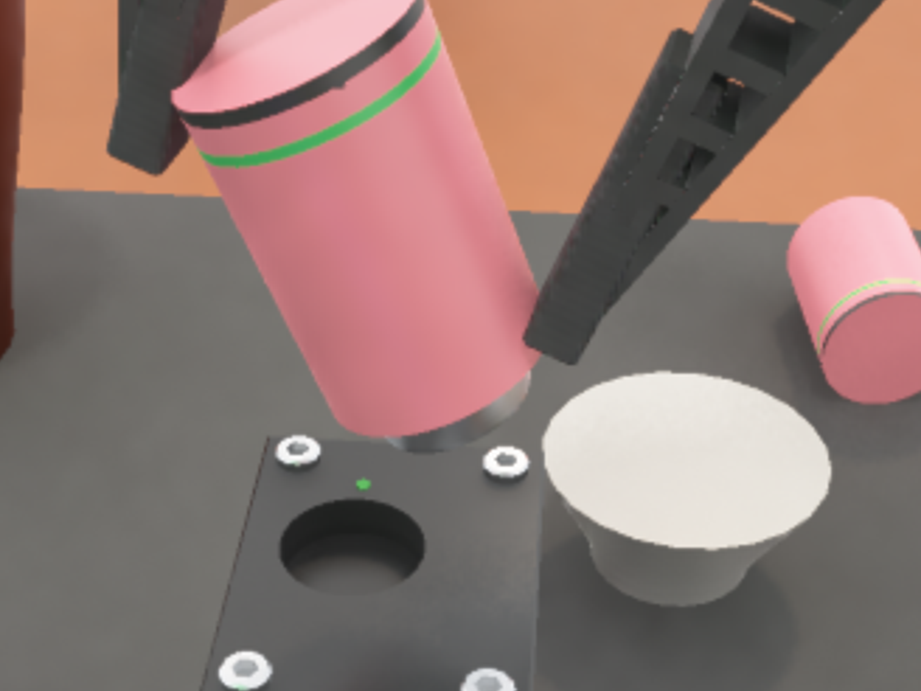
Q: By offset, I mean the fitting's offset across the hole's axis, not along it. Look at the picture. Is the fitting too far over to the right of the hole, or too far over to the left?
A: right
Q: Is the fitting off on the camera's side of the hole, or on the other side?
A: the camera's side
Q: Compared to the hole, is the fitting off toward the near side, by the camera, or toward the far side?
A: Toward the near side, 4.7 mm.
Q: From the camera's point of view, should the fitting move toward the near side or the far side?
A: Toward the far side.
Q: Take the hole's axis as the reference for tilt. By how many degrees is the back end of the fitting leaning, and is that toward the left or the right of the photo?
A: 22°, toward the left.
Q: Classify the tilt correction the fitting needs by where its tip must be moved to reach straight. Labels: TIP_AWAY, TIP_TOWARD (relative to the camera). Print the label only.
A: TIP_AWAY
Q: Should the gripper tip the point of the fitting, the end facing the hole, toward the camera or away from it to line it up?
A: Away from it
